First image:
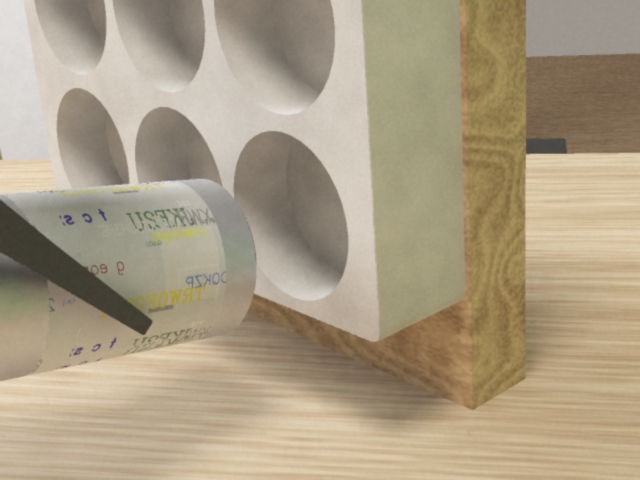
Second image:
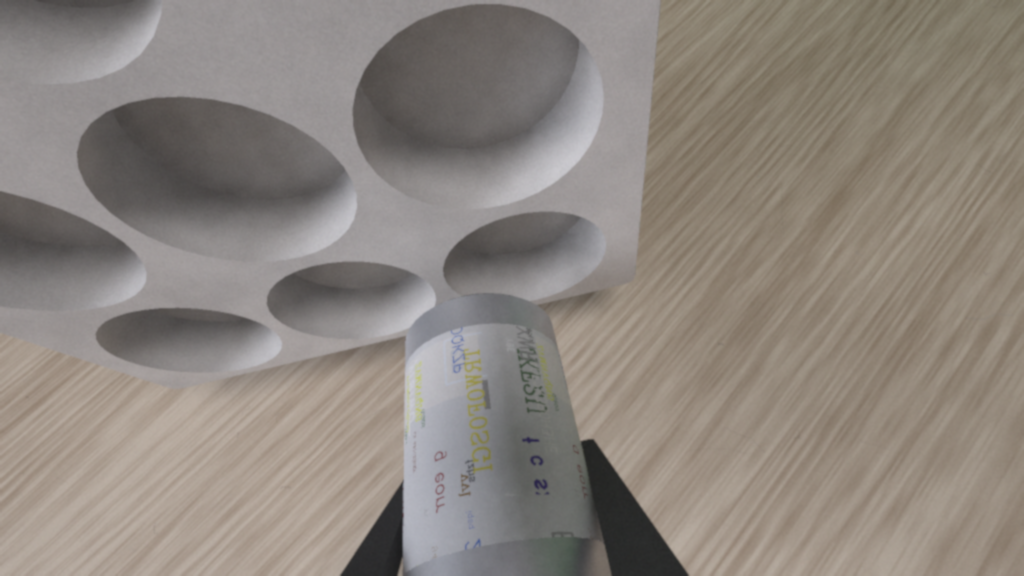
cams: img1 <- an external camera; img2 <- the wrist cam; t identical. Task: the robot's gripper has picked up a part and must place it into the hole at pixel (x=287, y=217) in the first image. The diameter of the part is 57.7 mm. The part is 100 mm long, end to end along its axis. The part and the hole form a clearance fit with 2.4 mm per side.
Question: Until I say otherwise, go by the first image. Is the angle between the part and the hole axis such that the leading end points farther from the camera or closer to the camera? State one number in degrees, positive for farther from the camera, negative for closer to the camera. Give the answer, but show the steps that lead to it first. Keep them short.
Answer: If it were straight, the part would be seen about 59° from end-on
It's seen about 54° from end-on
Its rear end leans 59 - 54 = 5° closer to the camera, so its leading end points farther from the camera
Answer: 5
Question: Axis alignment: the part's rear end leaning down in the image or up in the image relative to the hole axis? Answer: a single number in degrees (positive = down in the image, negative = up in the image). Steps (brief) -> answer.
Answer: Leading end at [210, 257]
50 mm back along its center line: [89, 274]
If it were straight, that would be at [90, 300]
The difference has a component of 25.4 px up in the image
At about 2.99 px/mm, that's 25.4 / 2.99 = 8.5 mm
Its rear end leans asin(8.5 / 50) = 10° that way, so its leading end points down in the image
Answer: -10
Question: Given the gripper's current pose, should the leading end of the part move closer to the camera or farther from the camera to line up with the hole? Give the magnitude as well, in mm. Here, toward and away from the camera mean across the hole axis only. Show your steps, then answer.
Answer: The first image: leading end at [210, 257], hole at [287, 217]
The second image: leading end at [480, 336], hole at [525, 264]
Let g be the gap along the axis, d the offset away from the first image's camera, and s the offset downward in the first image
s ≈ 4.1 mm
In the first image it looks 31.5 mm out along the axis: 0.81 g + 0.59 d = 31.5
In the second image it looks -23.4 mm across the axis (right is positive): -0.89 d + 0.46 s = -23.4
Solving: g = 18.2 mm, d = 28.4 mm
Answer: 28.4 mm closer
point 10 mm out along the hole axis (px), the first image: [265, 224]
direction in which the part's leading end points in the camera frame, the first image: [0.73, -0.10, 0.67]
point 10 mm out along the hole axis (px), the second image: [530, 286]
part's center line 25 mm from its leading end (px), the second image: [486, 393]
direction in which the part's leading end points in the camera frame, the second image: [-0.14, -0.76, 0.64]
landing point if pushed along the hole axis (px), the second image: [474, 296]
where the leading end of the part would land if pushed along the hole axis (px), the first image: [249, 242]
